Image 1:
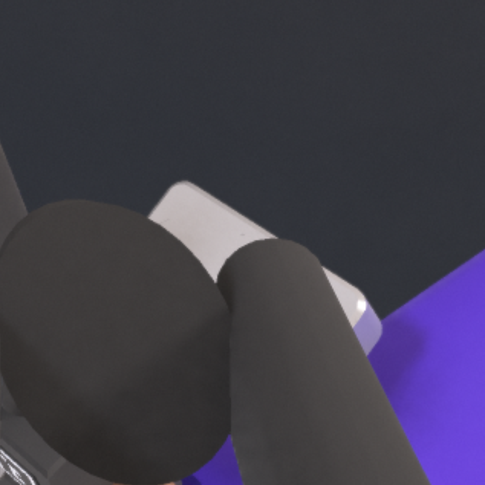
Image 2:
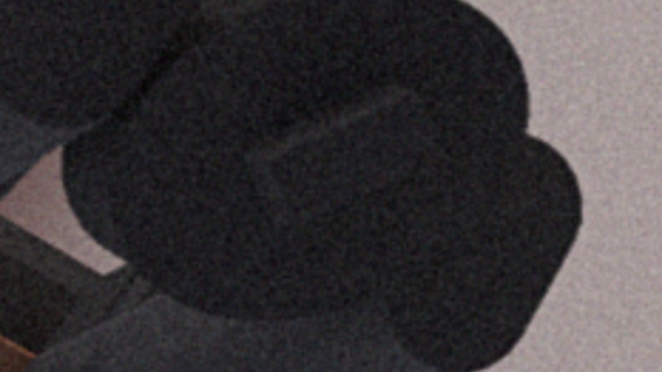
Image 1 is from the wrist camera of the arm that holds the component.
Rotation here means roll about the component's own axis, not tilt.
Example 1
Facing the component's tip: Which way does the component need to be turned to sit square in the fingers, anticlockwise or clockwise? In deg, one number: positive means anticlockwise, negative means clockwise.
+31.6
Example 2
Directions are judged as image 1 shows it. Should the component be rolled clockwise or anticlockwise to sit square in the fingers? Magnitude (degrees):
Clockwise, 31.6°
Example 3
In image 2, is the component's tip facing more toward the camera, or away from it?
Toward
